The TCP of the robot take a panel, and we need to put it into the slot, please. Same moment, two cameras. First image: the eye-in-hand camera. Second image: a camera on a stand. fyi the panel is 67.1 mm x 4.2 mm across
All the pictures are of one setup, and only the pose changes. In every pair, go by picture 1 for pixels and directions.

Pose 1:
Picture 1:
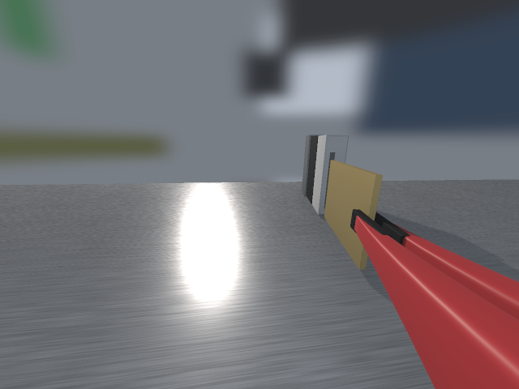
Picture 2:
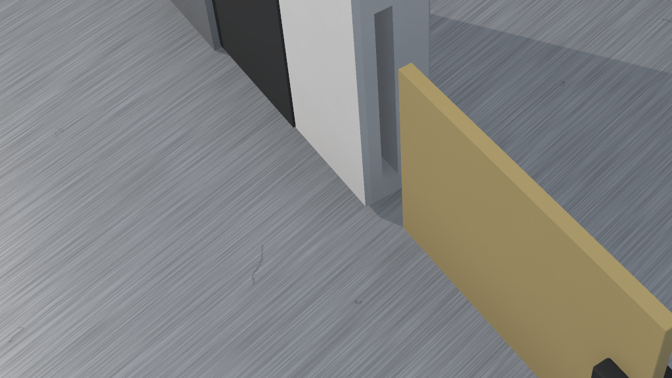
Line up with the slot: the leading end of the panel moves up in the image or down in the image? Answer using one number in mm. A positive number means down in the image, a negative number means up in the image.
-6.8
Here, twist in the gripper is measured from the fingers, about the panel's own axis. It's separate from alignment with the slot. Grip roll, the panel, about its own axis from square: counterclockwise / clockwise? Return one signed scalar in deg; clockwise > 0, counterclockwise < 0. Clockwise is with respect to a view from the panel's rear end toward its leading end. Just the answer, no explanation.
0
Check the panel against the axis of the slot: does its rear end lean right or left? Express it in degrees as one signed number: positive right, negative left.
0
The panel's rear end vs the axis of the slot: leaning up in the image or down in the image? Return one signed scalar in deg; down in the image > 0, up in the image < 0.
0

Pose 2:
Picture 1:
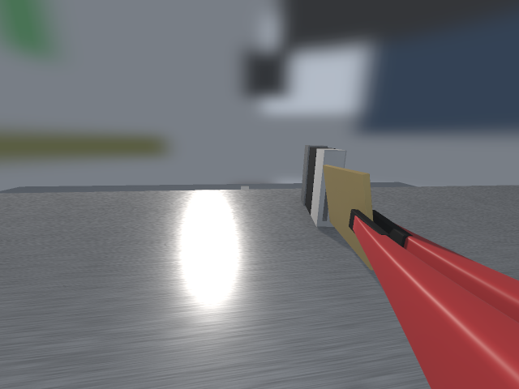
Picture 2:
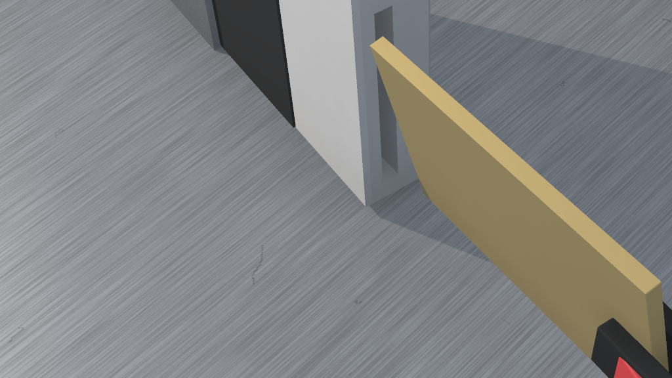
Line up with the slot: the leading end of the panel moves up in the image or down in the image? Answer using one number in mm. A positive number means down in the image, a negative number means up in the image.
4.8
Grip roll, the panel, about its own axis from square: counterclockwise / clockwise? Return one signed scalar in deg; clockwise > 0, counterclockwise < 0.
-12
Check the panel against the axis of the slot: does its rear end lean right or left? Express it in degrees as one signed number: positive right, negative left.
0
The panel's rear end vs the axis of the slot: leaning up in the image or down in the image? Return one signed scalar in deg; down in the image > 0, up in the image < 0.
-3

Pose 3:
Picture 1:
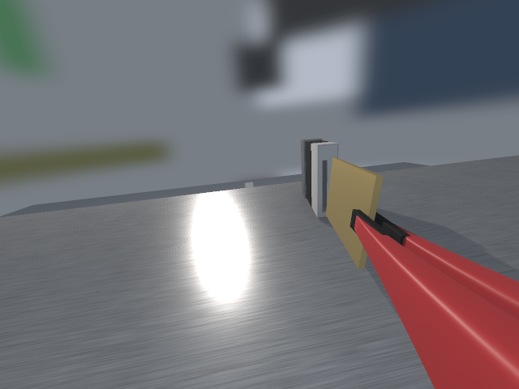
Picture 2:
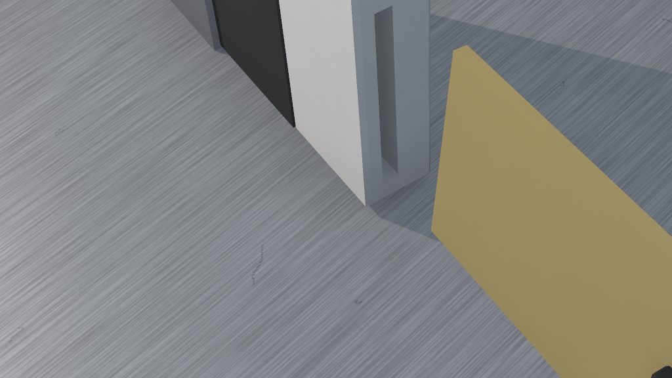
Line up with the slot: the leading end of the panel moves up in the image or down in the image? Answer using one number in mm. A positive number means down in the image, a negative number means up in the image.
7.2
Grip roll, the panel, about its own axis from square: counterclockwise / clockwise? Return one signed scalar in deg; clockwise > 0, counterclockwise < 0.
0
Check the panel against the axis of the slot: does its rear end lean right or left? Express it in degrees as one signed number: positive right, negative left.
-1
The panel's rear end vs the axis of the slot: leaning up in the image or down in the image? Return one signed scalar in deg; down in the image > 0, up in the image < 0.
0

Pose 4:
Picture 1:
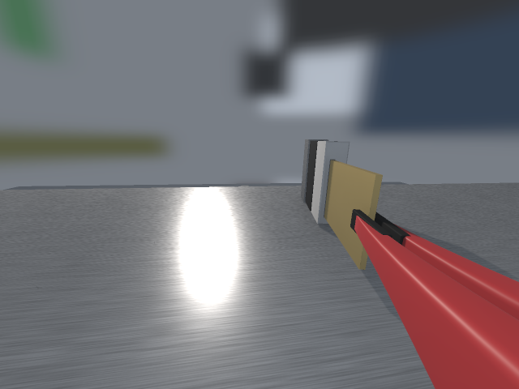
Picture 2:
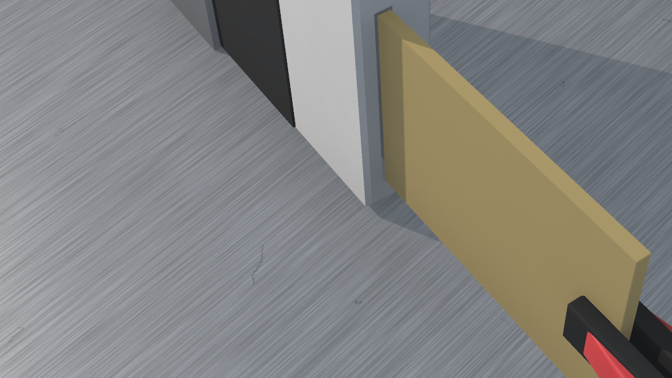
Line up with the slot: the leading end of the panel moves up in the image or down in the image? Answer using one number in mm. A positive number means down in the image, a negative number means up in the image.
0.0
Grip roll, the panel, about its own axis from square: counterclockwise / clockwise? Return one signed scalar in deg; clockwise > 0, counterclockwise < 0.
0
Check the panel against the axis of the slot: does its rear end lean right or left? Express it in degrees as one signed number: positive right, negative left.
0
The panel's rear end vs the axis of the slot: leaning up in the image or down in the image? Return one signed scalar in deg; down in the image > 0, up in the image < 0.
0

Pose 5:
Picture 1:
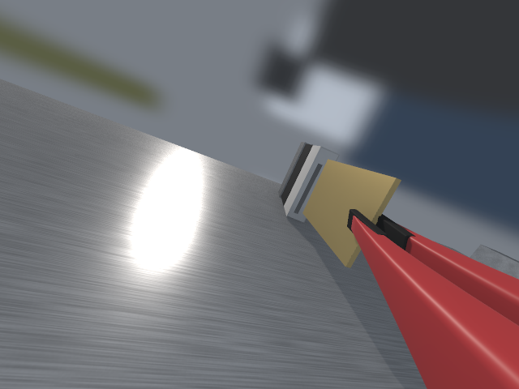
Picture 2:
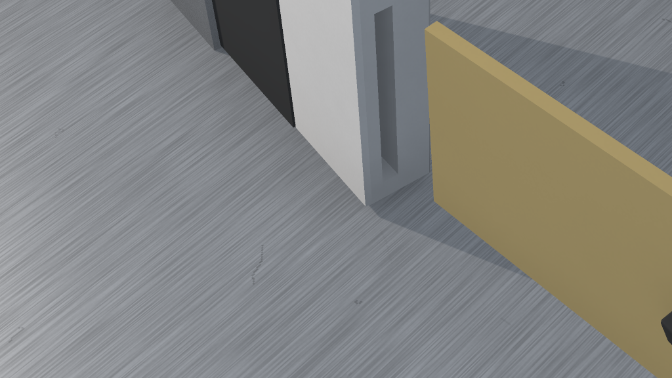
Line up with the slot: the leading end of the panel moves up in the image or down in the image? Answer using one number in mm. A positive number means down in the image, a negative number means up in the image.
7.6
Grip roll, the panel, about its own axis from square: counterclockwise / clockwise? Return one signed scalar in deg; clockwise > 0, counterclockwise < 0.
20
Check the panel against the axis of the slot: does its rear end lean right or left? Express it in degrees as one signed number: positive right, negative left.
7
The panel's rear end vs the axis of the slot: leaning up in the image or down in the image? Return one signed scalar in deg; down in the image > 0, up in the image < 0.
1
